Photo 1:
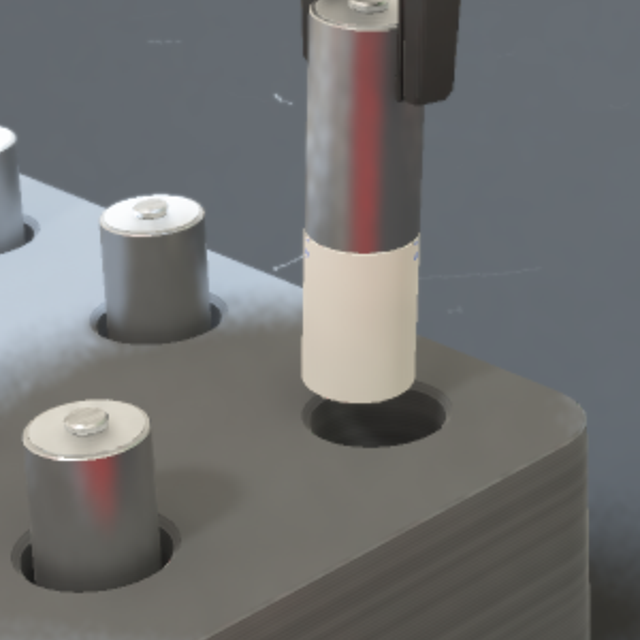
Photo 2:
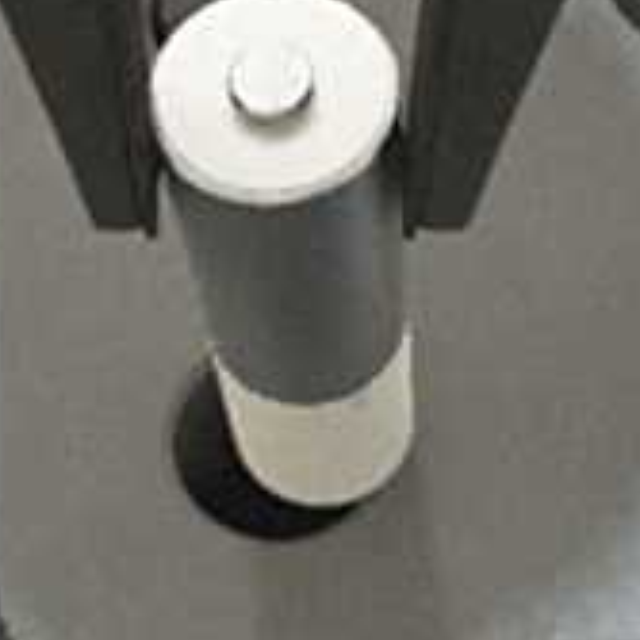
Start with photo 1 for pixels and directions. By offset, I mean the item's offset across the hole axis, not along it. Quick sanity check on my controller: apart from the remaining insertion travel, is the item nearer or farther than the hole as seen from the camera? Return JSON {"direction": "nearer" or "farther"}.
{"direction": "farther"}
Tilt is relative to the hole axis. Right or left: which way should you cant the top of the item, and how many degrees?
Left, 4 degrees
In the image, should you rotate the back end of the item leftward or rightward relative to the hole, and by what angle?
Leftward, 4°
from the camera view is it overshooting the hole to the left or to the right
to the left
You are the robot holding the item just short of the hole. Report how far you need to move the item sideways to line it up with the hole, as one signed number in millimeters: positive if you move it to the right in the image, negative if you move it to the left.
+2.2 mm
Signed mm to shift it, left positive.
-2.2 mm
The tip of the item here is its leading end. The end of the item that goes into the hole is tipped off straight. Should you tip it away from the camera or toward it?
toward
